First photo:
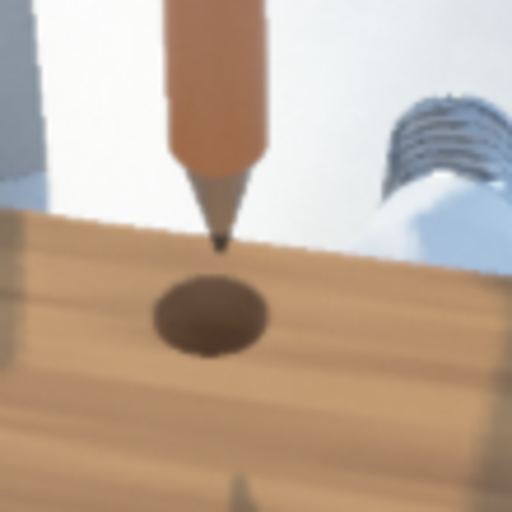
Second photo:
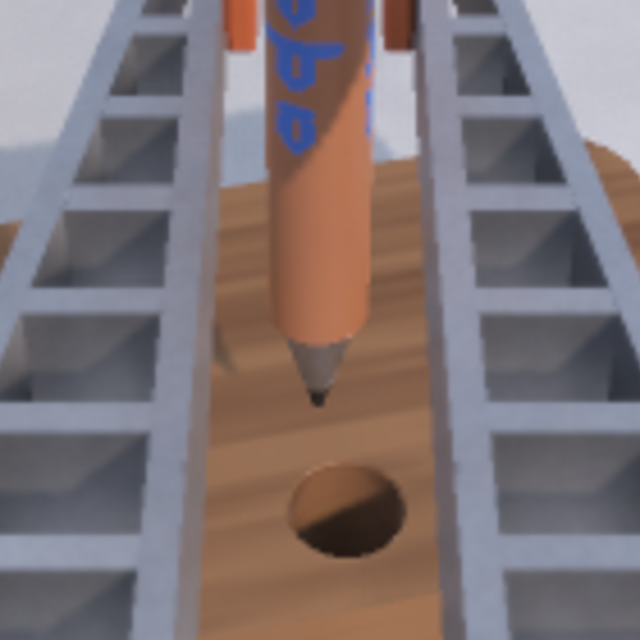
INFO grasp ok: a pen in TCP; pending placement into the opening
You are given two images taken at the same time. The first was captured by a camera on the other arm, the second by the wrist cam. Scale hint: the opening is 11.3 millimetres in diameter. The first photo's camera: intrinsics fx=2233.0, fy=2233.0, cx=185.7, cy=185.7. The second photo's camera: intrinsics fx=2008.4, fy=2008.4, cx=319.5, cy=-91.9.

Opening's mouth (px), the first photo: (210, 315)
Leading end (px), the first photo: (220, 251)
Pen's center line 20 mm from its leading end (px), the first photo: (216, 78)
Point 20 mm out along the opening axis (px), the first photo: (205, 155)
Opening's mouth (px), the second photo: (346, 508)
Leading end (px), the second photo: (318, 404)
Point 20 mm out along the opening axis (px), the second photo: (348, 364)
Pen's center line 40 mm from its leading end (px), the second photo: (319, 77)
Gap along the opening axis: 11.6 mm
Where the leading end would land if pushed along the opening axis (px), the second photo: (317, 484)
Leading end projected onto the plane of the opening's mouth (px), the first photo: (223, 341)
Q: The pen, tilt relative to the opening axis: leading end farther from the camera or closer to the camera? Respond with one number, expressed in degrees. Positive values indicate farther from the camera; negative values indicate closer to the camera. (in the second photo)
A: 0
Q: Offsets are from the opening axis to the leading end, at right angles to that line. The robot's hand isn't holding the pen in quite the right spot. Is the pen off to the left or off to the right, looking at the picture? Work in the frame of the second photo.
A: It's off to the left.
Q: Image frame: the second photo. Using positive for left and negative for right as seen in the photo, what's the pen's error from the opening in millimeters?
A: +2.8 mm
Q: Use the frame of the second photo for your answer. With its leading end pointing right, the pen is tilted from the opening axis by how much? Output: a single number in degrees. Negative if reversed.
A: 0
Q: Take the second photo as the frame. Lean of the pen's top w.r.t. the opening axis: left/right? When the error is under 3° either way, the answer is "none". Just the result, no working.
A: none
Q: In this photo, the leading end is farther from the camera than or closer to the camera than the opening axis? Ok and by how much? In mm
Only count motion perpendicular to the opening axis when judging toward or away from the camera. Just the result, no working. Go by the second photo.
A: Farther, 2.8 mm
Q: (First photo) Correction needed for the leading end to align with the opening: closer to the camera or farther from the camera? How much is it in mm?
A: Farther, 3.8 mm
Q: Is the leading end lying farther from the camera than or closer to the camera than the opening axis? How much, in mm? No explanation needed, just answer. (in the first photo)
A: Closer, 3.8 mm
